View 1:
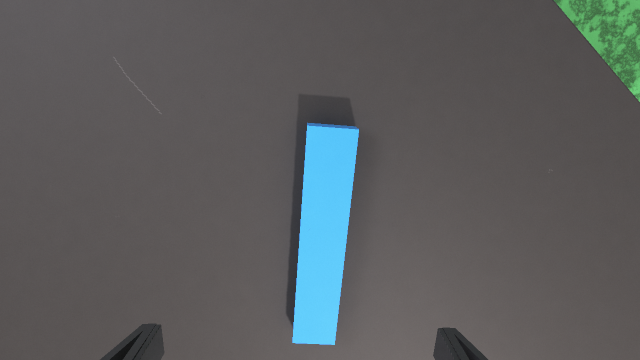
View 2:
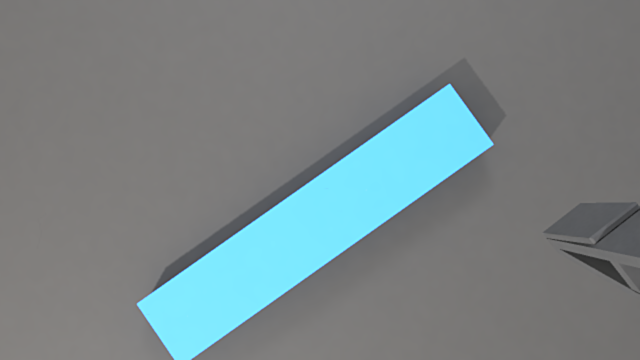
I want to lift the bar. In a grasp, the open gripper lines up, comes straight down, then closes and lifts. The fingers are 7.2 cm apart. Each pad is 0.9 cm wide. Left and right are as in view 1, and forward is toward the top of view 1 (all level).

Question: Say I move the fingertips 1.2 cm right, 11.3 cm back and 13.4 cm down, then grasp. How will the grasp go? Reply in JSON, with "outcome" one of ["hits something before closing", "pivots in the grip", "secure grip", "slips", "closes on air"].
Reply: {"outcome": "secure grip"}

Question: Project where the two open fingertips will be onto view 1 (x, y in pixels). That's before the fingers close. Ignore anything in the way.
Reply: (276, 326) and (371, 327)
